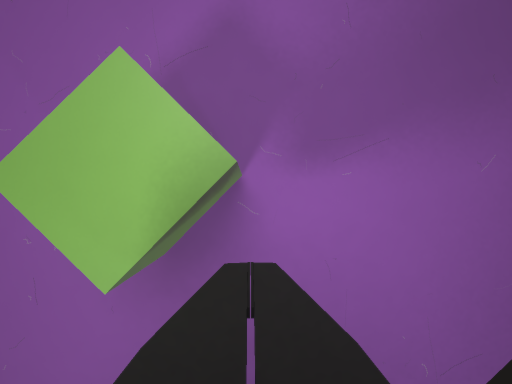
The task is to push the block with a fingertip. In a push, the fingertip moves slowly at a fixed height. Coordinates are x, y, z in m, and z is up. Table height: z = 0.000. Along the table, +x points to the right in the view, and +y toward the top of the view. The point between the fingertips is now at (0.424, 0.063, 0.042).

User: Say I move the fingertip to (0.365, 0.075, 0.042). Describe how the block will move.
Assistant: It slides, and turns clockwise by about 40° (seen from above).

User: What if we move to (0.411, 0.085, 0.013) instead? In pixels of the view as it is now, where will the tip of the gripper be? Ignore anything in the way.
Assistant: (219, 197)

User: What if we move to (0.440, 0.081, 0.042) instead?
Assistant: (302, 209)

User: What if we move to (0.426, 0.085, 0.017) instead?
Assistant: (256, 197)

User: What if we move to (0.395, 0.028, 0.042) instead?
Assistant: (157, 380)
